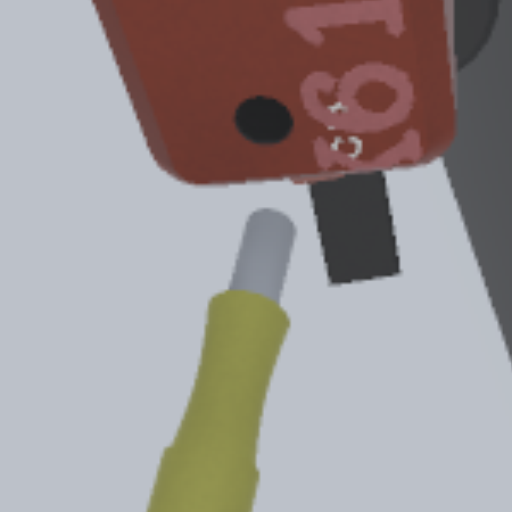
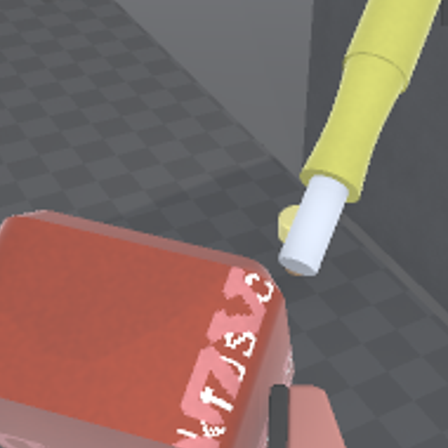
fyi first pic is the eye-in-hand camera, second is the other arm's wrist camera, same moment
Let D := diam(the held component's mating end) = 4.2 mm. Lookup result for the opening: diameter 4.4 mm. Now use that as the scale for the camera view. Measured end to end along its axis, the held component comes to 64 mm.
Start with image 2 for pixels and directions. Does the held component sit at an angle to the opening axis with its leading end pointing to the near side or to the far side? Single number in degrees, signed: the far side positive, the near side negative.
10
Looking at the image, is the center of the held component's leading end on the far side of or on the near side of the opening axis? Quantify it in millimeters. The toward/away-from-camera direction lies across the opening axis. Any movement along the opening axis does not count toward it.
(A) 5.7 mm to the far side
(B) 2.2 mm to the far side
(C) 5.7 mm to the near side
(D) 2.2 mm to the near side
D
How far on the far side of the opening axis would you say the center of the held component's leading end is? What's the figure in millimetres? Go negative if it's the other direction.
-2.2
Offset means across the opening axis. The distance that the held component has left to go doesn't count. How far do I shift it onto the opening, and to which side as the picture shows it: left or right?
6.6 mm to the left
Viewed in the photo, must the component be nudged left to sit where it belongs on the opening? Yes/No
Yes
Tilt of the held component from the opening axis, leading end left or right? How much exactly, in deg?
Left, 3°
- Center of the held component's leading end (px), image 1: x=271, y=225
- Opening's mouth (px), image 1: x=263, y=121
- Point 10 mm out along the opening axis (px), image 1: x=254, y=207
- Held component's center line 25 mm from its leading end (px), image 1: x=206, y=484
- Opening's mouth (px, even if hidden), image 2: x=219, y=291
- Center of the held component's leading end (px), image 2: x=297, y=266
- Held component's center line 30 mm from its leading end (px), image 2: x=394, y=25
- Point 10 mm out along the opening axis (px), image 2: x=249, y=210
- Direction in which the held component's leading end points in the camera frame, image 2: [-0.36, 0.90, -0.24]
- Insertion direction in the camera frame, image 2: [-0.28, 0.87, -0.40]
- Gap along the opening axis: 4.4 mm
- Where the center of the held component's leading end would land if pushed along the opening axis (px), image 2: x=284, y=304
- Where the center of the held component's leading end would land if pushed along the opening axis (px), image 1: x=275, y=188
